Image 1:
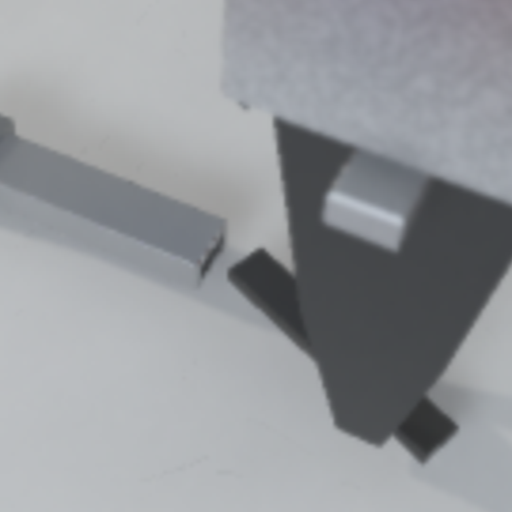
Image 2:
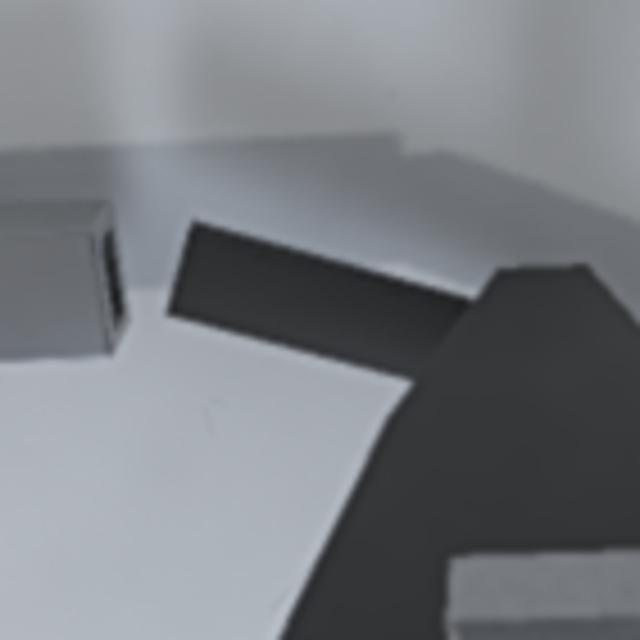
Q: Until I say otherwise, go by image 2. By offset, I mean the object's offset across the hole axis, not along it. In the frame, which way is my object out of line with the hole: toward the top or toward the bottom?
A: top
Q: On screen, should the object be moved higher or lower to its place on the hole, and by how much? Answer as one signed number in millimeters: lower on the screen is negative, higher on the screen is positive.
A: -1 mm
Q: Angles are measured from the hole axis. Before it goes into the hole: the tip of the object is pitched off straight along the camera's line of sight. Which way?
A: Toward the lens
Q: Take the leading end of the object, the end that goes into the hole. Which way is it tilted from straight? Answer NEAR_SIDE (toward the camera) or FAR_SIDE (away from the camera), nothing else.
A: NEAR_SIDE
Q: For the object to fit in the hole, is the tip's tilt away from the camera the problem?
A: No
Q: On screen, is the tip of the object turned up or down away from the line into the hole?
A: up
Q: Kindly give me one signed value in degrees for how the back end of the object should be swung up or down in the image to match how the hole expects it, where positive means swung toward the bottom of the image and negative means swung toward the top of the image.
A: -18°
